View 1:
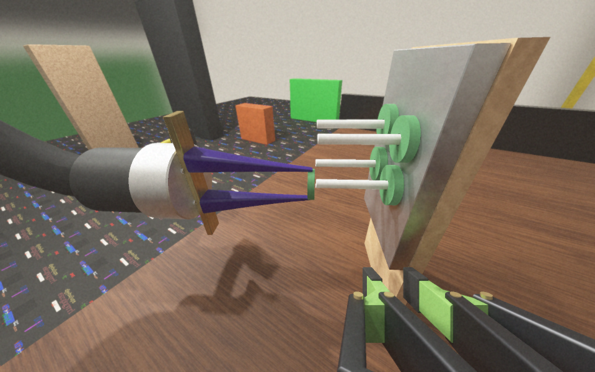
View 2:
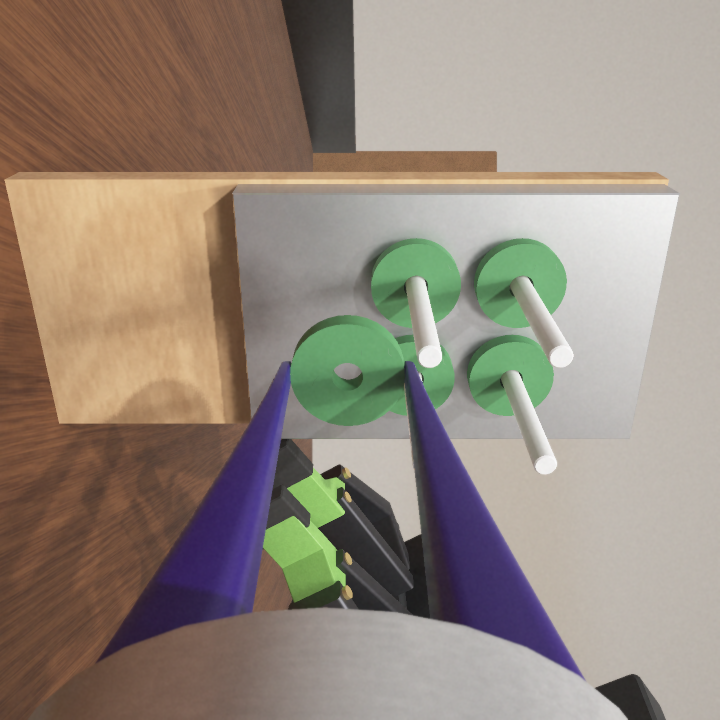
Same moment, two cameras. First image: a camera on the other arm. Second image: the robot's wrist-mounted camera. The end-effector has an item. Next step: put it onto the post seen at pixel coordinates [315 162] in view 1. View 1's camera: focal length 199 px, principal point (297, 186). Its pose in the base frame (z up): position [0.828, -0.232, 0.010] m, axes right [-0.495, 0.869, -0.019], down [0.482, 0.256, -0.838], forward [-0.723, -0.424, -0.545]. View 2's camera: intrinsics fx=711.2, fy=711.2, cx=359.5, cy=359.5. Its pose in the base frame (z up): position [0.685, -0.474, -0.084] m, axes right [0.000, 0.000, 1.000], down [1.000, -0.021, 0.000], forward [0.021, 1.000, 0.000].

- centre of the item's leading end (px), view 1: (314, 184)
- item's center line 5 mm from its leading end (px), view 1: (309, 184)
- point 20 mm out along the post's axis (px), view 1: (292, 162)
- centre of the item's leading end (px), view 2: (348, 366)
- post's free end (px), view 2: (429, 357)
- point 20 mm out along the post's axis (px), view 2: (437, 397)
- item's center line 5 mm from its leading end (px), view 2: (347, 375)
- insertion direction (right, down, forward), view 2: [0.00, -0.45, 0.89]
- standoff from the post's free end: 0.04 cm
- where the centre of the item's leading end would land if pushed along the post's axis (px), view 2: (348, 365)
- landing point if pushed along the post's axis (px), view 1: (315, 184)

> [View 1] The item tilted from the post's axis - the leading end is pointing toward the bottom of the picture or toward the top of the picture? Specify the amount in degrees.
0°

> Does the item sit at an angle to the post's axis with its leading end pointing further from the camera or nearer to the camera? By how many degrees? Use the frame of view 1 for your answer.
nearer, 1°

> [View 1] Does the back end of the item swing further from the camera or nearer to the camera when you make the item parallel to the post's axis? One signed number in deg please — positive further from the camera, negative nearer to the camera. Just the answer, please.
-1

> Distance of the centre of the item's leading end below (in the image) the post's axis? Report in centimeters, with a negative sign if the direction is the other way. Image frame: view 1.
1.89

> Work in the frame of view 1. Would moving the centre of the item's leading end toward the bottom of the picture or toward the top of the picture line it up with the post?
up

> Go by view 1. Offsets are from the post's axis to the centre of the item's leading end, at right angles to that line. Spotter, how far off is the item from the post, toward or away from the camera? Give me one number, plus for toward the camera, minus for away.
-8.2 mm
